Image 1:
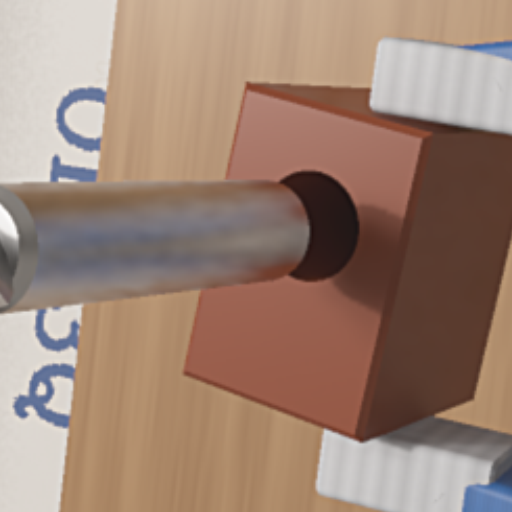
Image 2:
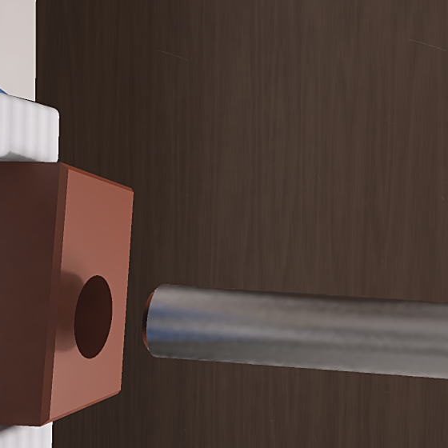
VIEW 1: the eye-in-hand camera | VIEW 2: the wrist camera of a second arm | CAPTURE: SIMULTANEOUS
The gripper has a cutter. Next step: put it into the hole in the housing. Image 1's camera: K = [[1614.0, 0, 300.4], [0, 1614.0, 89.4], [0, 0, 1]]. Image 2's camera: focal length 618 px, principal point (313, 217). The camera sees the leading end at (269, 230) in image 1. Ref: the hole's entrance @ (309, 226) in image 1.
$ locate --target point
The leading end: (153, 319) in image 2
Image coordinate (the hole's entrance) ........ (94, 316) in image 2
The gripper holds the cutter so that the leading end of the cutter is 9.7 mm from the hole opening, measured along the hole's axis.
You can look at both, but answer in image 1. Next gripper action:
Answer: It's lined up and straight, so push it straight in.

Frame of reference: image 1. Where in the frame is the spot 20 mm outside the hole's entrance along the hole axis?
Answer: (221, 235)

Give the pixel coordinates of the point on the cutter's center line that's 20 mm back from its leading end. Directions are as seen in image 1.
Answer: (172, 236)

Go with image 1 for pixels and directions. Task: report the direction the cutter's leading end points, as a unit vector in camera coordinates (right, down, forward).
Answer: [0.47, 0.04, 0.88]

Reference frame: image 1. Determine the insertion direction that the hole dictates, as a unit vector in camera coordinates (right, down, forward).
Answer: [0.47, 0.02, 0.88]

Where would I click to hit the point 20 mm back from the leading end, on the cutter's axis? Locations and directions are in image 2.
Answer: (278, 328)

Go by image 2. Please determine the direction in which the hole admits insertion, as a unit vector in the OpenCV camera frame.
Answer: [-0.99, -0.03, 0.11]

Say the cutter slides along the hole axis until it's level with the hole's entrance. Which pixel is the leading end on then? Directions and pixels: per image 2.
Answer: (94, 317)

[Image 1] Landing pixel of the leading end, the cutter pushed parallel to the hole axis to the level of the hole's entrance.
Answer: (309, 225)
